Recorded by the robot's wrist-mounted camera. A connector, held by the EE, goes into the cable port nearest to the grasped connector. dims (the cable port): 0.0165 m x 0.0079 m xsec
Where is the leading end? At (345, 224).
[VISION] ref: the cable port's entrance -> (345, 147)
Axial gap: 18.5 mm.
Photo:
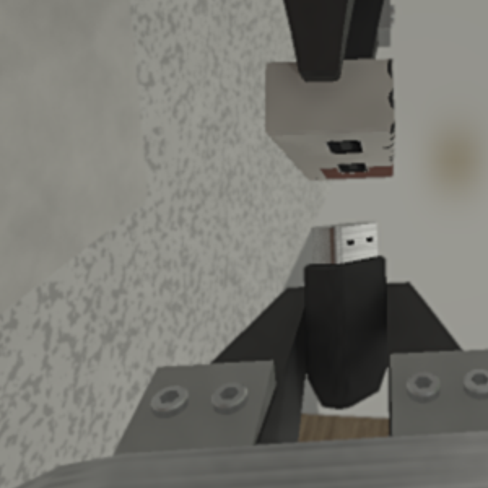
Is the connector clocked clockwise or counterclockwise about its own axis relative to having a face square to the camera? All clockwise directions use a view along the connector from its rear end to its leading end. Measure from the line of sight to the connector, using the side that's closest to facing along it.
Counterclockwise

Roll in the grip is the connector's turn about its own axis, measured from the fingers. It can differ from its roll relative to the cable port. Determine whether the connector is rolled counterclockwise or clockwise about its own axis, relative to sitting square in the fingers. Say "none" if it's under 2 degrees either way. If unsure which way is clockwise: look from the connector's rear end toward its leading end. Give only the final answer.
Counterclockwise

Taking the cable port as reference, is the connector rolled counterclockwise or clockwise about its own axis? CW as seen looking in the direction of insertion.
Counterclockwise

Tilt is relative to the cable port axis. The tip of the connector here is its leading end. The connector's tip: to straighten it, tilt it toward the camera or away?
Away, by 6.4°.

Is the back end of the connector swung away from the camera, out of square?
Yes

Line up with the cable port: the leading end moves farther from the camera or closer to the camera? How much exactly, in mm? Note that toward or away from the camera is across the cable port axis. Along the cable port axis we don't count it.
8 mm farther

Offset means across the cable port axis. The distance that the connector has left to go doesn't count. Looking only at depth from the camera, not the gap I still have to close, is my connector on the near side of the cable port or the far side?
It's on the near side.
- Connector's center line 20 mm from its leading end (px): (348, 319)
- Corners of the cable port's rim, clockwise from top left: (324, 140), (360, 139), (363, 153), (331, 154)
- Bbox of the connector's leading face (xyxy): [306, 221, 380, 227]
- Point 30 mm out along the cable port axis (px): (348, 278)
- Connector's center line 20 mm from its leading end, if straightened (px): (346, 321)
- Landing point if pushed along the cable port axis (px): (343, 140)
